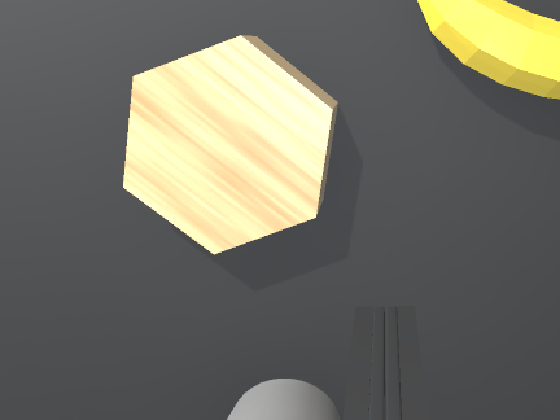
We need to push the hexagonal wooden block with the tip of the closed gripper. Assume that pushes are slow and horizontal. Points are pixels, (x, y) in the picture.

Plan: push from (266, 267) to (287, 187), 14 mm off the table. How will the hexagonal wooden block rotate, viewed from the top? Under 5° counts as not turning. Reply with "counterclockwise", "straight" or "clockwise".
counterclockwise
